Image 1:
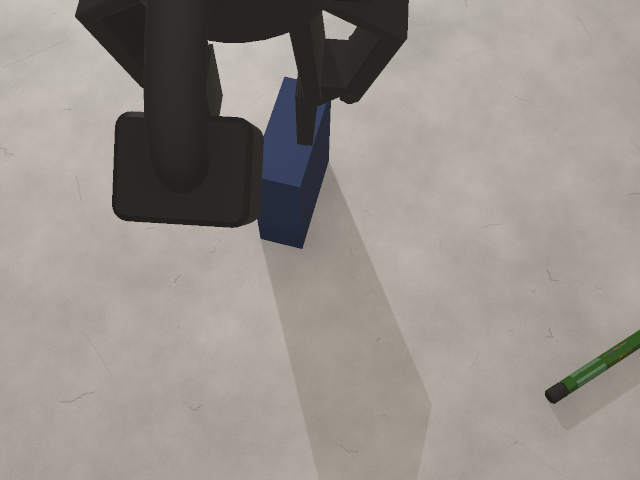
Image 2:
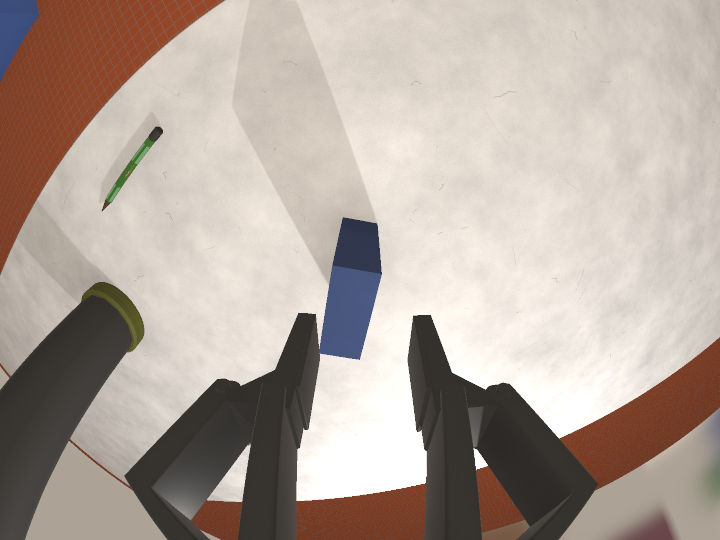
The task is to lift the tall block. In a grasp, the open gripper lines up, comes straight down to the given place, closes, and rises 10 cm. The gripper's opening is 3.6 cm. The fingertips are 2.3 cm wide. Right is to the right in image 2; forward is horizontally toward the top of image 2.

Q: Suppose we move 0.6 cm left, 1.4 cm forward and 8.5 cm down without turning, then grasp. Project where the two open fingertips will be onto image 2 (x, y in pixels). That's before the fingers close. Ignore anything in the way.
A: (326, 227) and (385, 227)

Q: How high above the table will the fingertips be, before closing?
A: 5.0 cm

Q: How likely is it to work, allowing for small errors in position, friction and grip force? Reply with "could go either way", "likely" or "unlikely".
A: unlikely

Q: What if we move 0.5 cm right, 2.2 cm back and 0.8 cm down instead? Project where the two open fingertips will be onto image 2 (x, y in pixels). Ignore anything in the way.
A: (335, 362) and (414, 363)

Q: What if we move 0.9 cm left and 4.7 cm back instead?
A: (307, 408) and (380, 410)

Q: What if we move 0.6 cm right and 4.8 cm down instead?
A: (341, 277) and (410, 277)

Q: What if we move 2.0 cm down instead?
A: (323, 307) and (404, 309)

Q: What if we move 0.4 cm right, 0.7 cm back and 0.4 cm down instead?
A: (329, 344) and (415, 345)

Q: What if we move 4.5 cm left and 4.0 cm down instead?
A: (243, 283) and (310, 285)

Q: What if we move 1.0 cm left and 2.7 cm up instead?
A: (278, 387) and (387, 392)

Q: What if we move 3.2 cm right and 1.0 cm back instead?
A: (398, 356) and (481, 354)
